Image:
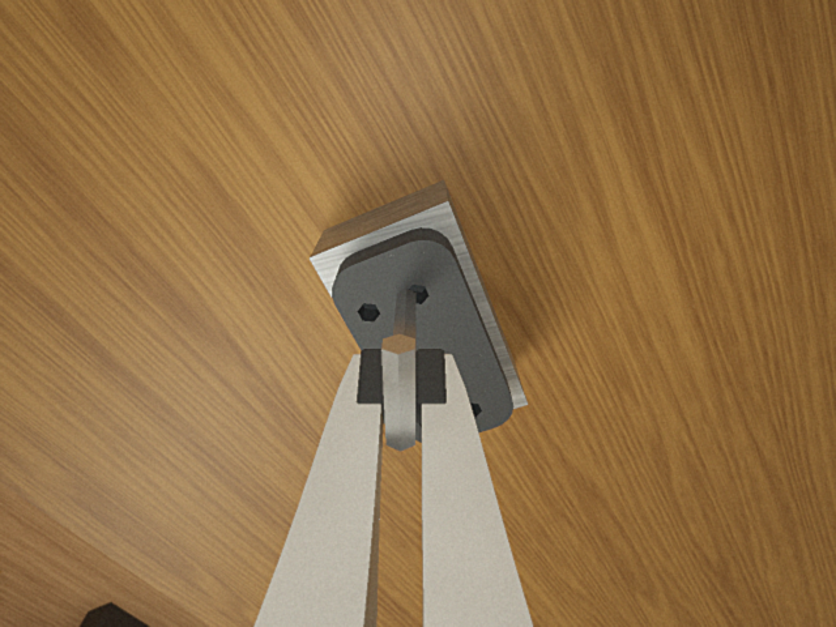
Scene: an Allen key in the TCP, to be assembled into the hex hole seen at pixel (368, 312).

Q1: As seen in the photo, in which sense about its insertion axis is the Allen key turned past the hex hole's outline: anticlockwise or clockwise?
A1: clockwise

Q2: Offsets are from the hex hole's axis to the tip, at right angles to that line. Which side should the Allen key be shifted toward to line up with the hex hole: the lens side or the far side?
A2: the far side

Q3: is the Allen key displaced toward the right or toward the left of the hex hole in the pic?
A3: toward the right
